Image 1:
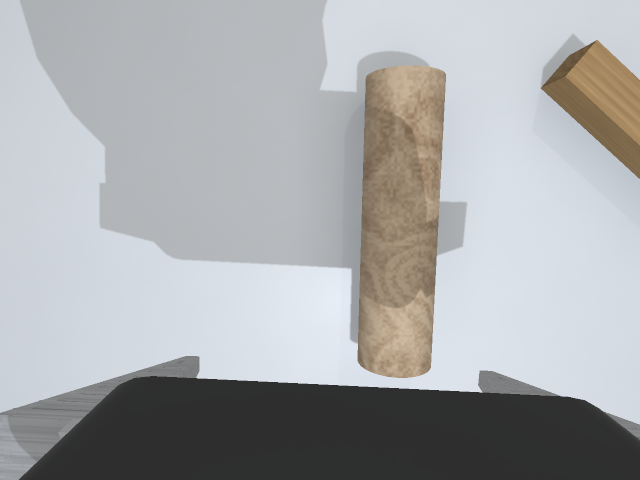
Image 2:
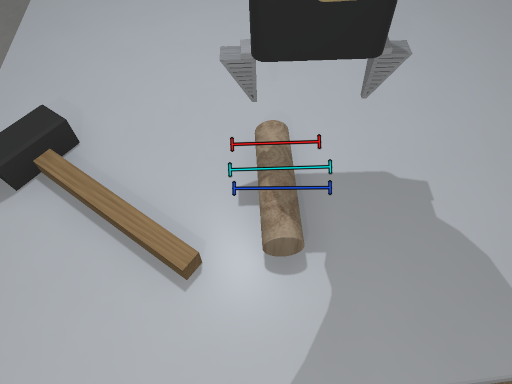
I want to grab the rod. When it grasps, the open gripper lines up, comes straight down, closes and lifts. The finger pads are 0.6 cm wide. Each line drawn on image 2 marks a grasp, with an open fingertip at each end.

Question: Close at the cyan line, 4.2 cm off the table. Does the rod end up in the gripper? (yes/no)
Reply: no
